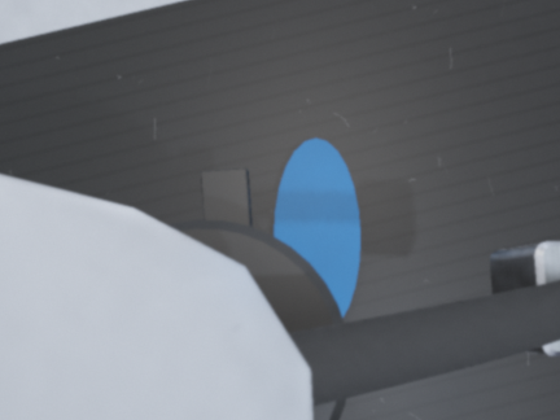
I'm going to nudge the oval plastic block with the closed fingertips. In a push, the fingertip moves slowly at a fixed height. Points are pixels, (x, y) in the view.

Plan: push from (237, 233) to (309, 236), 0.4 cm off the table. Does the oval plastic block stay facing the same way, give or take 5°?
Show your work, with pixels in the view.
In the view, it goes mostly right.
The center of mass is at (317, 237).
The push's line passes through the center of mass.
Pushing right, through the center of mass, slides it with almost no turn.
Answer: Yes.
